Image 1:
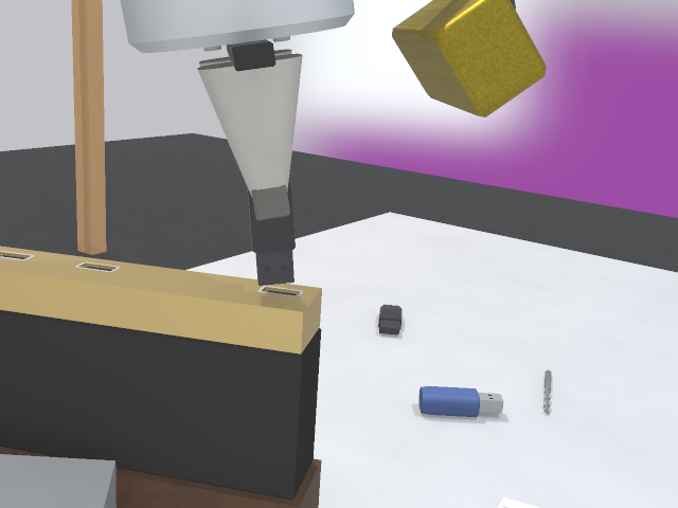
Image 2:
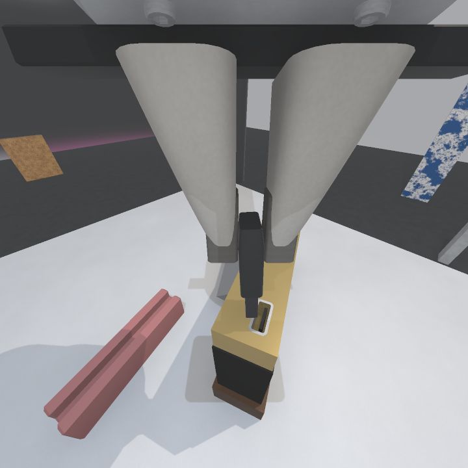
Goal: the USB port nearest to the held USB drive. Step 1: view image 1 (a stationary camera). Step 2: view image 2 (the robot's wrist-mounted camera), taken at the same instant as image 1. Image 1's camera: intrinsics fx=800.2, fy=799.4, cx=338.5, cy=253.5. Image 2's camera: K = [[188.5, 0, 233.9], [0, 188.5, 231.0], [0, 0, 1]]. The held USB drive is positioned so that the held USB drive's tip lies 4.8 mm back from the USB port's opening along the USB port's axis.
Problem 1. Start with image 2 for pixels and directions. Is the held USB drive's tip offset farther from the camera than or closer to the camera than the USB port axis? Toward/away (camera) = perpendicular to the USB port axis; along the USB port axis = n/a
farther

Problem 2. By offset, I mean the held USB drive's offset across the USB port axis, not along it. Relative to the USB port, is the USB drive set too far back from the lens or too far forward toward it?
Too far back from the lens, 1.2 mm.

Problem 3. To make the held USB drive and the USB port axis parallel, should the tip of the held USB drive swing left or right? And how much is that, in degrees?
5° left

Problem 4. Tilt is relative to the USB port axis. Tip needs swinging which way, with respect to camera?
Away from the camera.

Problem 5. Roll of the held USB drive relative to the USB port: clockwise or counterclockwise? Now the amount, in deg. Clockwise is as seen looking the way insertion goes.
21° counterclockwise

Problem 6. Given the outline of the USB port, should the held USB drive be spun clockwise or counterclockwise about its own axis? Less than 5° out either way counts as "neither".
clockwise
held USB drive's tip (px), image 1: [276, 282]
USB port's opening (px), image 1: [280, 291]
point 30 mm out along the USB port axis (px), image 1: [284, 205]
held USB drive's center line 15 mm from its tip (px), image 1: [273, 239]
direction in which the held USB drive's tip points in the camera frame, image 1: [0.04, 0.94, 0.34]
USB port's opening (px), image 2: [261, 316]
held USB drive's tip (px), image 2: [250, 304]
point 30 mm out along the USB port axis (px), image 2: [270, 266]
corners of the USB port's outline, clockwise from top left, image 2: [259, 301], [271, 305], [264, 333], [250, 328]
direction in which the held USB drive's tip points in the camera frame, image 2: [0.05, 0.85, 0.52]
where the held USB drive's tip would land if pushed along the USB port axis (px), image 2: [250, 311]
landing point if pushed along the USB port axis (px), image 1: [275, 295]

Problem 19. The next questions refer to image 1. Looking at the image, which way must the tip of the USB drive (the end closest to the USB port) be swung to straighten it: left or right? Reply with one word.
left

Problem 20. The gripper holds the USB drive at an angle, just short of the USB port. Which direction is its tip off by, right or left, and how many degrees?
Right, 6 degrees
